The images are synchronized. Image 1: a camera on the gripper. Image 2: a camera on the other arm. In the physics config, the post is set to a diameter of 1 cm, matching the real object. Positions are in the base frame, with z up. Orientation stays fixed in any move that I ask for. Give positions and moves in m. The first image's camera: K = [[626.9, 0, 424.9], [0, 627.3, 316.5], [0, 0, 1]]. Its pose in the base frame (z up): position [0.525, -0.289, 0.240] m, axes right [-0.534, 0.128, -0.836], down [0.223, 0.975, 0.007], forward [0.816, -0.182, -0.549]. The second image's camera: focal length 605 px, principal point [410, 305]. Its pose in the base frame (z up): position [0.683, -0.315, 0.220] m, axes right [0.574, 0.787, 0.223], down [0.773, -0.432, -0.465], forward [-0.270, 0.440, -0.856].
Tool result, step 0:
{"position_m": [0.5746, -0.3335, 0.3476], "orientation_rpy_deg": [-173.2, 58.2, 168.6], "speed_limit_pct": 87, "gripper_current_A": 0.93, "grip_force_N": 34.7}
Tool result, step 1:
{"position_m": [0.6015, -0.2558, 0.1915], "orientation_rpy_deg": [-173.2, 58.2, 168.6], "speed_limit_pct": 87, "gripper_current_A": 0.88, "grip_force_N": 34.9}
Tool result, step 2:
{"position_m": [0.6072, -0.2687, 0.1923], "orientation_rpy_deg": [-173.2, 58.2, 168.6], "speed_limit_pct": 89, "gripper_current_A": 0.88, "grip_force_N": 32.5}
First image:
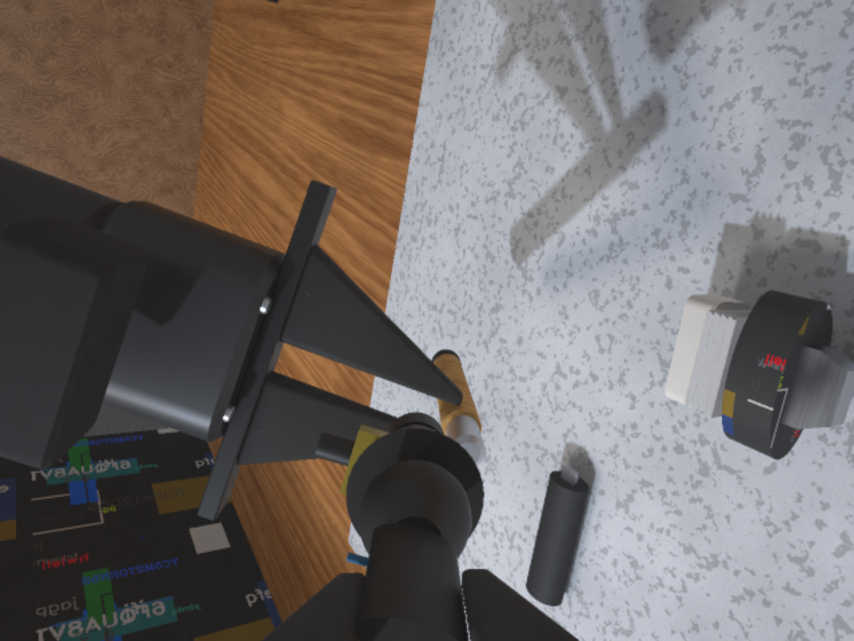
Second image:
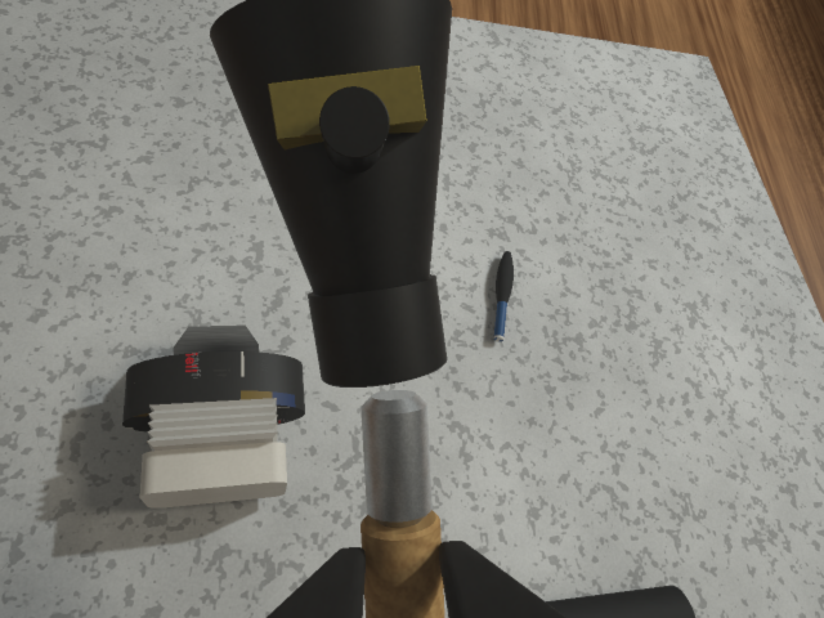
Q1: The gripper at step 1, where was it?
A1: [0.6015, -0.2558, 0.1915]
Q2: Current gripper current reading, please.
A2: 0.88 A
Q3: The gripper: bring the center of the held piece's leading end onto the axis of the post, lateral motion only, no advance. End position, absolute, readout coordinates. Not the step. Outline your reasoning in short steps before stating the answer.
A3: Now at [0.6072, -0.2687, 0.1923]
Move by [-0.0051, 0.0078, -0.0130]
x: 0.6072 - 0.0051 = 0.6021
y: -0.2687 + 0.0078 = -0.2609
z: 0.1923 - 0.0130 = 0.1793
=> [0.6021, -0.2609, 0.1793]
